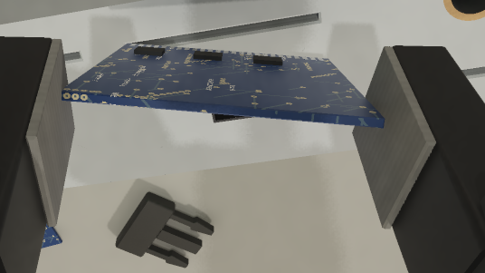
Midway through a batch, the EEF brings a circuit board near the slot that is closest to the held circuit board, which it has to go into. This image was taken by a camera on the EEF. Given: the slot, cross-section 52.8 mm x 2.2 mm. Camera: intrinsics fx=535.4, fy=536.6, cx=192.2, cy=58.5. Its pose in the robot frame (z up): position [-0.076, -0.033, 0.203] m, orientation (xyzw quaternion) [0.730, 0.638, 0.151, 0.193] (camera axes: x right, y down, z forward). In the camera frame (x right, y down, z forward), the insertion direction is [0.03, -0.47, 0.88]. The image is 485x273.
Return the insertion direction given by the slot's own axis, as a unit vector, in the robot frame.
[0.00, 0.00, -1.00]
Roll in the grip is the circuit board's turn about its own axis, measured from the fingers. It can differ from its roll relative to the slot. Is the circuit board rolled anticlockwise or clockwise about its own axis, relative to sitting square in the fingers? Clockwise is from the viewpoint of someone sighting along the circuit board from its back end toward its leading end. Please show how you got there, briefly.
Across its leading end, its midline runs from [129, 46] to [325, 61]
Square in the fingers, that would run from [129, 49] to [325, 57]
So it's rolled about 2° clockwise
Final answer: Clockwise
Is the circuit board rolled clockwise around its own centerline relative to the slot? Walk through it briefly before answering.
Across its leading end, its midline runs from [129, 46] to [325, 61]
Matched to the slot, that would run from [131, 68] to [324, 38]
So it's rolled about 13° clockwise
Final answer: Yes
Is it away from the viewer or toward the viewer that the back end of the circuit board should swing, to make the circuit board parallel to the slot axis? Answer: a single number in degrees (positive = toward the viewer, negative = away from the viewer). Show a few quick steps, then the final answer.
Leading end at [226, 53]
50 mm back along its center line: [219, 101]
If it were straight, that would be at [234, 184]
The difference has a component of 74.1 px toward the viewer
At about 4.65 px/mm, that's 74.1 / 4.65 = 15.9 mm
Its back end leans asin(15.9 / 50) = 19° that way, so its leading end points away from the viewer
Final answer: -19
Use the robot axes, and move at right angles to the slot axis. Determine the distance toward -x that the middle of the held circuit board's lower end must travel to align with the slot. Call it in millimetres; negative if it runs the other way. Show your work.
Move to the right ≈ -1.2 mm, along [0.06, 1.00, 0.00]
Move away from the viewer ≈ -2.3 mm, along [1.00, -0.06, 0.00]
x: -1.2 × 0.06 + -2.3 × 1.0 = -2.4 mm
Final answer: 2.4
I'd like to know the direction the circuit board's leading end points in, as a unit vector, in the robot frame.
[0.32, 0.02, -0.95]
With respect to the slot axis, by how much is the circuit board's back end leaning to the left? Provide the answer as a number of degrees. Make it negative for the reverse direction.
2
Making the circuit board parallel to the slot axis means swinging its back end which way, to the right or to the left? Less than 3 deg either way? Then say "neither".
neither
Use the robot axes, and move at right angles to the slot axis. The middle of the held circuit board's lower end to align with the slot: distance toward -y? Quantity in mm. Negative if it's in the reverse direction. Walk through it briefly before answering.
Move to the right ≈ -1.2 mm, along [0.06, 1.00, 0.00]
Move away from the viewer ≈ -2.3 mm, along [1.00, -0.06, 0.00]
y: -1.2 × 1.0 + -2.3 × -0.06 = -1.1 mm
Final answer: 1.1
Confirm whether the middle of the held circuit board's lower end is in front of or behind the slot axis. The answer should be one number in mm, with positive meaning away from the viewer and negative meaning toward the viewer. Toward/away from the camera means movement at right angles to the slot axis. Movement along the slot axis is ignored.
2.3
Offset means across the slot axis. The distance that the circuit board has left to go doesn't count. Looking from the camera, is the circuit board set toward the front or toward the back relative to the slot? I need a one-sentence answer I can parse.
It is set toward the back.
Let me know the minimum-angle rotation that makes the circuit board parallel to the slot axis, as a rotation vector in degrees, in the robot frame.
[-1, 19, 0]
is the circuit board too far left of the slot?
no
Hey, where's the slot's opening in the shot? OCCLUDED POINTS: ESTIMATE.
[220, 33]
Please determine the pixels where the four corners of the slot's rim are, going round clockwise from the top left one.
[125, 44], [318, 13], [319, 21], [127, 51]
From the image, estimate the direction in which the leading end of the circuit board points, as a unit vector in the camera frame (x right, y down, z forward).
[0.09, -0.17, 0.98]
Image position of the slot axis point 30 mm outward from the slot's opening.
[223, 91]
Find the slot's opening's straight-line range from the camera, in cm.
14.5 cm
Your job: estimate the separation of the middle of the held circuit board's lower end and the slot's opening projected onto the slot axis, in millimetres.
7.6 mm
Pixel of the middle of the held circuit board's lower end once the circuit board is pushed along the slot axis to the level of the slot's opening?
[225, 40]
